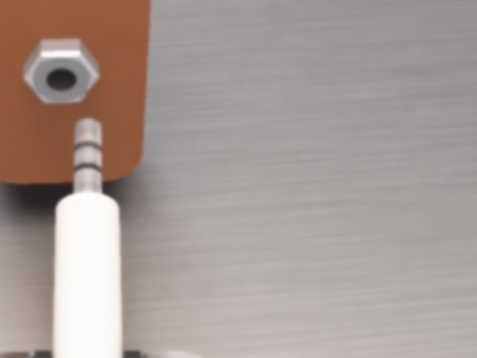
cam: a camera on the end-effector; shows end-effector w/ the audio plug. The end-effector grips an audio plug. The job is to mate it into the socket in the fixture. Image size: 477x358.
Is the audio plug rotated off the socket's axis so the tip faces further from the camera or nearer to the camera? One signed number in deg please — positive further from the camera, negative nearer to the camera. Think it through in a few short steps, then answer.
If it were straight, the audio plug would be seen about 43° from end-on
It's seen about 51° from end-on
Its rear end leans 51 - 43 = 8° further from the camera, so its tip points nearer to the camera
So: -8

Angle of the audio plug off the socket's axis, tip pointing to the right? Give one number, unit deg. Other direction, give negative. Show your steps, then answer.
Tip at (87, 124)
30 mm back along its center line: (87, 326)
If it were straight, that would be at (96, 305)
The difference has a component of 9.4 px to the left
At about 8.8 px/mm, that's 9.4 / 8.8 = 1.1 mm
Its rear end leans asin(1.1 / 30) = 2° that way, so its tip points to the right
So: 2

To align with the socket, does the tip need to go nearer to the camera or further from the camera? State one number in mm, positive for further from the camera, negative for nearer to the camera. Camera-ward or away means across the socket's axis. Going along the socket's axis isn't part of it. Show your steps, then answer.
Tip at (87, 124), socket at (61, 79)
Gap along the axis ≈ 4.8 mm
Pushed straight in, it lands at (86, 100)
Its miss has a component of 21.6 px further from the camera
Scale that way ≈ 5.58 px/mm
Offset = 21.6 / 5.58 = 3.9 mm
So: -3.9

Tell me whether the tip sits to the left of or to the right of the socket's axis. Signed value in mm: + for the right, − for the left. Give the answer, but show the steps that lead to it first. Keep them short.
Tip at (87, 124), socket at (61, 79)
Gap along the axis ≈ 4.8 mm
Pushed straight in, it lands at (86, 100)
Its miss has a component of 24.3 px to the right
Scale that way ≈ 7.32 px/mm
Offset = 24.3 / 7.32 = 3.3 mm
So: 3.3
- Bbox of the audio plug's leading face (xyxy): [78, 118, 96, 129]
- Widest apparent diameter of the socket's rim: 31 px
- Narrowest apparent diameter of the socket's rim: 24 px
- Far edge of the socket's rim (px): (61, 91)
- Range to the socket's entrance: 12.7 cm
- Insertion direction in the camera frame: [-0.03, -0.71, 0.71]
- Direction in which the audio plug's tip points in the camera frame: [0.00, -0.81, 0.59]
